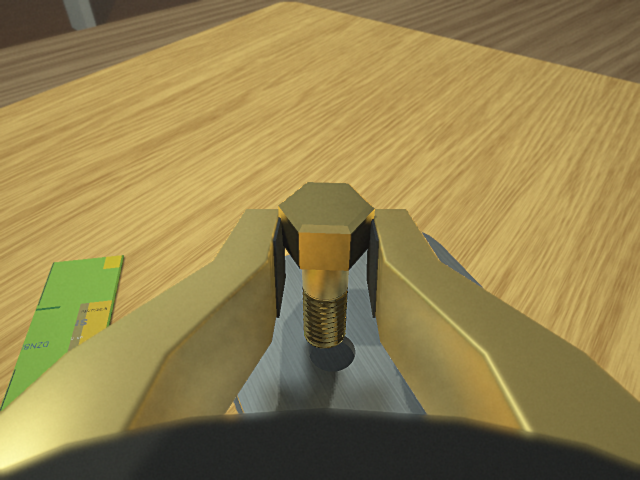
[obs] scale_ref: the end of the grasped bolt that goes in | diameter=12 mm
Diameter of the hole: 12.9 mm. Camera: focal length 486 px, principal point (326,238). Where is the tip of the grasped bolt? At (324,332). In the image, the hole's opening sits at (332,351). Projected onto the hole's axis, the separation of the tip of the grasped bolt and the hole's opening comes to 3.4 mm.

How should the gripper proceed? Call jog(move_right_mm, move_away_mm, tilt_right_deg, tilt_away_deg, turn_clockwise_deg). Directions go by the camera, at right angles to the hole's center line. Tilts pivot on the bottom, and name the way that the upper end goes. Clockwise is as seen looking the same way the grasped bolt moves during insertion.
jog(2.2, -3.8, 0, -3, 0)
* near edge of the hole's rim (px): (332,371)
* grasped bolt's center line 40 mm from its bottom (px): (326,217)
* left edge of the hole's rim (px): (309,351)
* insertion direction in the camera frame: [0.00, 0.74, 0.67]
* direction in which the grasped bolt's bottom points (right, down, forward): [-0.01, 0.78, 0.63]
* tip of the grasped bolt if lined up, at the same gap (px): (332,344)
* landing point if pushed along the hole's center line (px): (324,340)
